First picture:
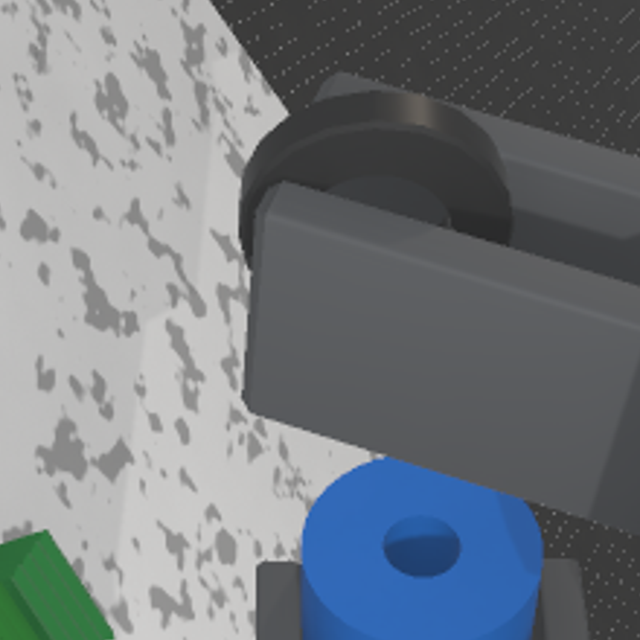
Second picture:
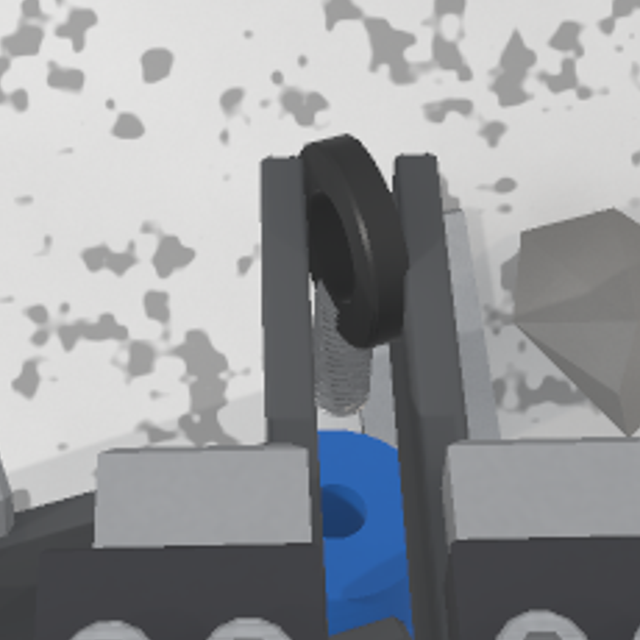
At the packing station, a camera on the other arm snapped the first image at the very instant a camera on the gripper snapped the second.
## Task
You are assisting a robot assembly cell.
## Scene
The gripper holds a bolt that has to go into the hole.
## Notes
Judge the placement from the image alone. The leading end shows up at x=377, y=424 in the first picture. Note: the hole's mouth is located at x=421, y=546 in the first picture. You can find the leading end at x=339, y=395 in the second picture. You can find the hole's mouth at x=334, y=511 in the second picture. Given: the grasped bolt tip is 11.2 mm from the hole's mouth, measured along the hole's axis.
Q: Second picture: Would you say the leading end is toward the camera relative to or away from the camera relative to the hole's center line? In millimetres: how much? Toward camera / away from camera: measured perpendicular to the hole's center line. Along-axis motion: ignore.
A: away, 3.7 mm
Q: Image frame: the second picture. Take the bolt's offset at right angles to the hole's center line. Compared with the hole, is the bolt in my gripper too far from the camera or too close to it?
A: It's too far from the camera.
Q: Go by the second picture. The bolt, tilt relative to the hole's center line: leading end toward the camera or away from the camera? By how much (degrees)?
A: toward, 3°
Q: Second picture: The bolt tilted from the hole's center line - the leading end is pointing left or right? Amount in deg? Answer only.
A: left, 1°
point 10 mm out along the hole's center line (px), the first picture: x=428, y=454
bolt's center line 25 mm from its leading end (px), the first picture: x=374, y=121
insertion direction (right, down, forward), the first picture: [0.00, 0.62, 0.78]
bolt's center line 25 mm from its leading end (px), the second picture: x=354, y=173
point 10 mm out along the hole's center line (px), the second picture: x=337, y=441
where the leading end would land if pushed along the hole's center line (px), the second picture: x=336, y=474
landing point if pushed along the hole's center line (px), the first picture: x=373, y=529
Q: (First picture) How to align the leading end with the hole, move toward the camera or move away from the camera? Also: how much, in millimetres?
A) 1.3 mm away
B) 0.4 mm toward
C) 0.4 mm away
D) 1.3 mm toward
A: D
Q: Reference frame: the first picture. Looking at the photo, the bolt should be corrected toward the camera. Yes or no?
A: Yes
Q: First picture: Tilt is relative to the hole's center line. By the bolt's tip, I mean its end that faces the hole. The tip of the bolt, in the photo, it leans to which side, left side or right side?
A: right
